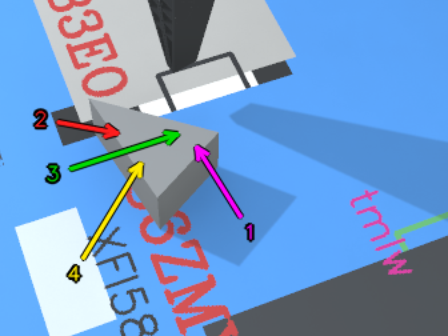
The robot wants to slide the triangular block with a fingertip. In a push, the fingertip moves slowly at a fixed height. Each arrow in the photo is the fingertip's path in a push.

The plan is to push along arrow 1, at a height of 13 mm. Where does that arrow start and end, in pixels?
From (240, 216) to (197, 147)

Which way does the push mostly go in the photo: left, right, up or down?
up

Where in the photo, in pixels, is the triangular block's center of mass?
(155, 159)

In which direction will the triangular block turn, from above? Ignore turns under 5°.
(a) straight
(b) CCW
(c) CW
b
